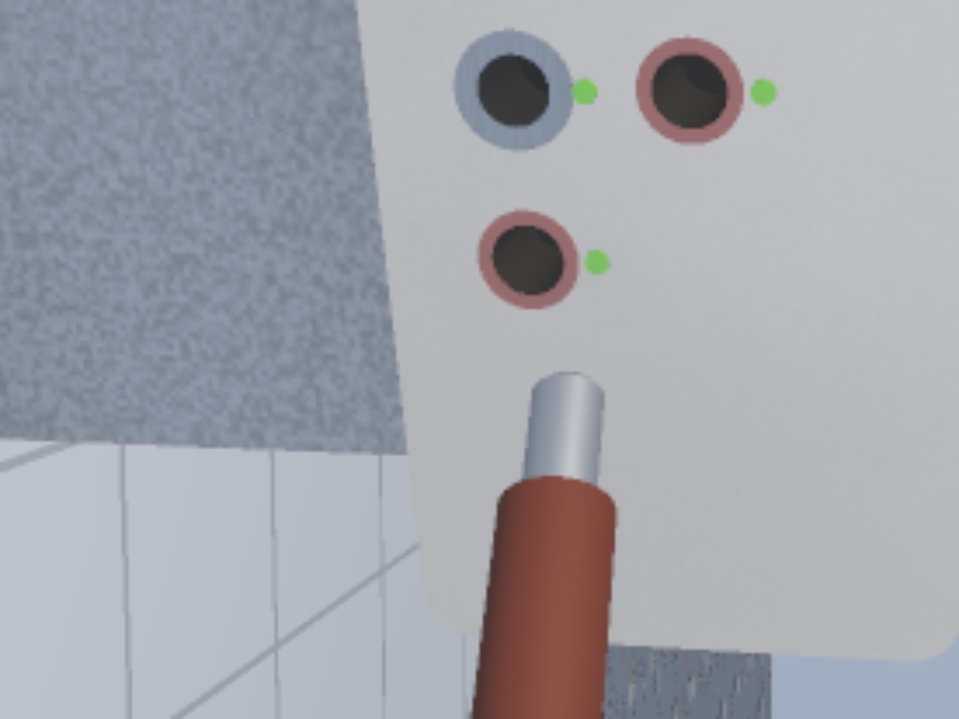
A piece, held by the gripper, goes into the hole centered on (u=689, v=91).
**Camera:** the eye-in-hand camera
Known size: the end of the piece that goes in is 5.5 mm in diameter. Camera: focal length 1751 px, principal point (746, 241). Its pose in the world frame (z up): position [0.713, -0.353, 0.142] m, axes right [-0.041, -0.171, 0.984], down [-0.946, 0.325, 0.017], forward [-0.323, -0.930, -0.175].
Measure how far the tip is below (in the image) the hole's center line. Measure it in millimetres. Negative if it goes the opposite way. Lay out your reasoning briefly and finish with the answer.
Tip at (569, 386), hole at (689, 91)
Gap along the axis ≈ 11.1 mm
Pushed straight in, it lands at (605, 332)
Its miss has a component of 245.7 px down in the image
Scale that way ≈ 11.93 px/mm
Offset = 245.7 / 11.93 = 20.6 mm
Final answer: 20.6

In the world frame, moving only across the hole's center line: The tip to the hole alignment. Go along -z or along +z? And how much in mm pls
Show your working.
Move right ≈ 7.3 mm, along [-0.04, 0.00, 1.00]
Move down in the image ≈ -20.6 mm, along [-1.00, 0.00, -0.04]
z: 7.3 × 1.0 + -20.6 × -0.04 = 8.1 mm
Final answer: +z, 8.1 mm

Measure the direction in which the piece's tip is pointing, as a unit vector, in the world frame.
[0.49, -0.86, -0.12]

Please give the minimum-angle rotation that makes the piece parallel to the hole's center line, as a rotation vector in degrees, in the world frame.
[-7, 0, -30]

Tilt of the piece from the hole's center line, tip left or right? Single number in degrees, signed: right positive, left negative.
-8

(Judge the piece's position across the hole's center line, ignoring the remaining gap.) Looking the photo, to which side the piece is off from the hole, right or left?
Left

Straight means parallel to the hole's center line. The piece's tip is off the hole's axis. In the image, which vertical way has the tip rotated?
Up

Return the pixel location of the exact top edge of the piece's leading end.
(567, 371)

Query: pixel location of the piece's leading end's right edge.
(594, 385)

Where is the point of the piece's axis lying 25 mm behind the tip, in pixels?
(539, 688)

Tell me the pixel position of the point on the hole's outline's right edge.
(728, 93)

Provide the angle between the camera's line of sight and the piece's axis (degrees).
53°

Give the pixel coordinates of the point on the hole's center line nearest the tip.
(658, 129)
